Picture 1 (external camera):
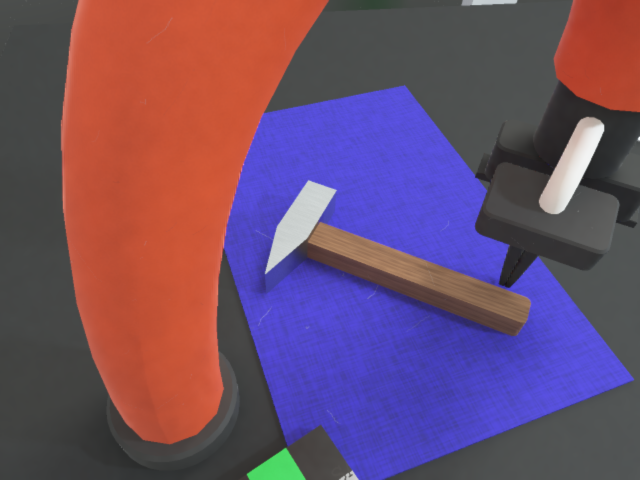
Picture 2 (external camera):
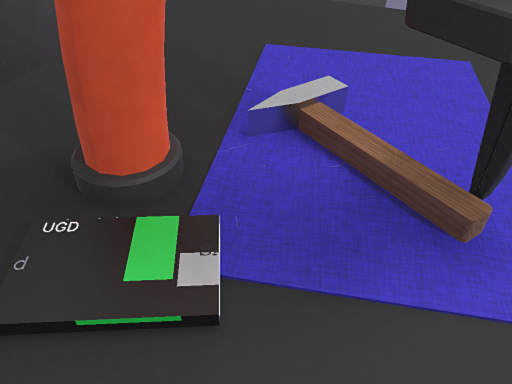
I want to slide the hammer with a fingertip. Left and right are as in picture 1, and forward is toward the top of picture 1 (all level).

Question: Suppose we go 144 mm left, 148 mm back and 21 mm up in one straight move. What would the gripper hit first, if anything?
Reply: The hammer
